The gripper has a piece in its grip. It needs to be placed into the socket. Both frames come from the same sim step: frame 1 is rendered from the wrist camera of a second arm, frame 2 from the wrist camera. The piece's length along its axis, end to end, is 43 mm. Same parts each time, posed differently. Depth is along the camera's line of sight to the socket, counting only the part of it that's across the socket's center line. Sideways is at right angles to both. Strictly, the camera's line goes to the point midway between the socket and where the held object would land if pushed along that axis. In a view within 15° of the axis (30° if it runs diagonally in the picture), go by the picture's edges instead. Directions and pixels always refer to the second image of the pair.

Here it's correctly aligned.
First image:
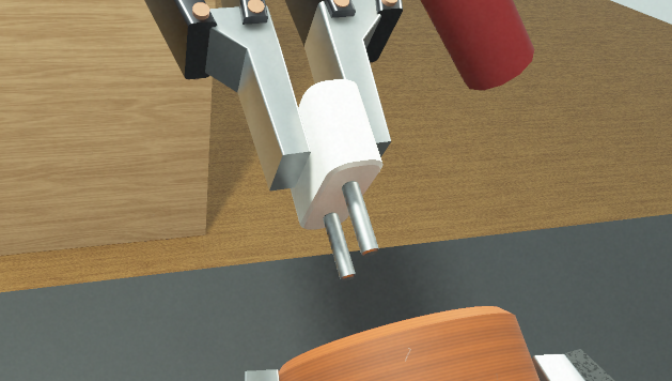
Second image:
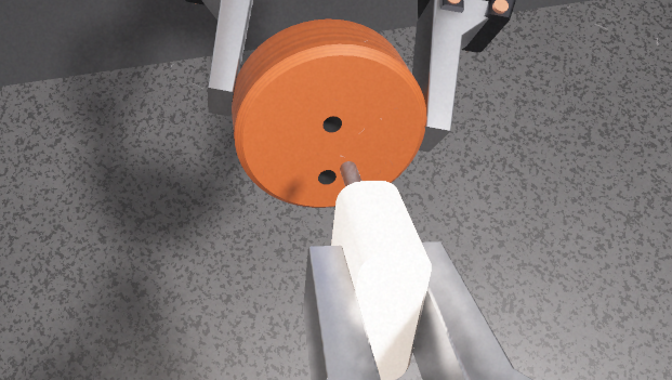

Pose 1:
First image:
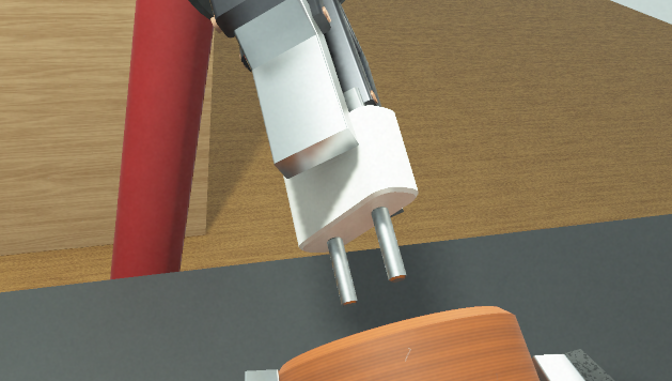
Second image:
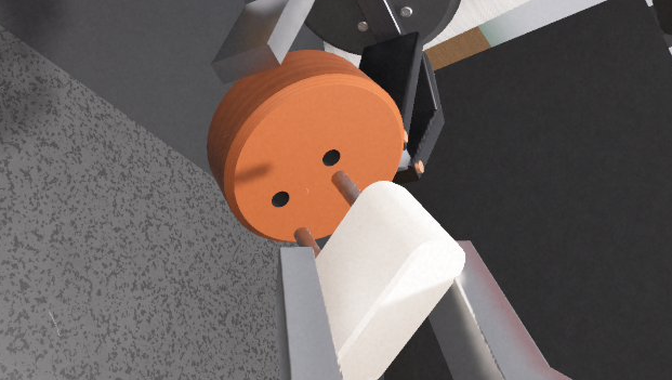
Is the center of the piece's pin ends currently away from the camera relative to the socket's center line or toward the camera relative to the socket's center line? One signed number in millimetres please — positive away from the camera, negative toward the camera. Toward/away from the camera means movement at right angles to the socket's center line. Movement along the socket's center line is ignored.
-2
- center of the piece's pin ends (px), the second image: (319, 205)
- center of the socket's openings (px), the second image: (305, 178)

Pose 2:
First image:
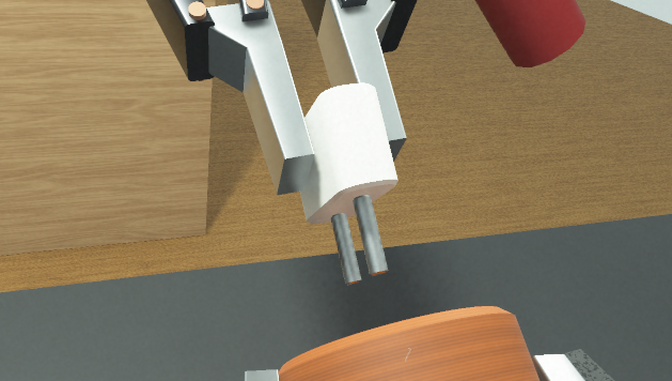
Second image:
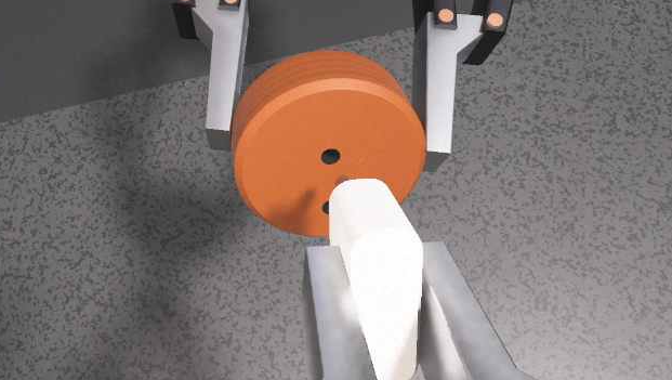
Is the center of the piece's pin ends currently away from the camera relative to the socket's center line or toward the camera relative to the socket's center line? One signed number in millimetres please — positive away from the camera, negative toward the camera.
-2
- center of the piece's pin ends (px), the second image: (342, 213)
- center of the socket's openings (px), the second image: (330, 182)
